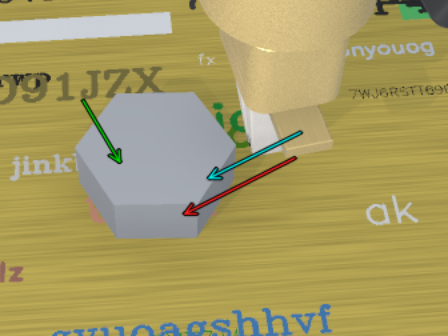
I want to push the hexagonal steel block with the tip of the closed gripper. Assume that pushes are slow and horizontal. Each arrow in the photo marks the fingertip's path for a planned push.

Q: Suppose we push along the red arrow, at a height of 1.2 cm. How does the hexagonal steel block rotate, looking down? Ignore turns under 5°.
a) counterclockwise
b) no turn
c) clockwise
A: c
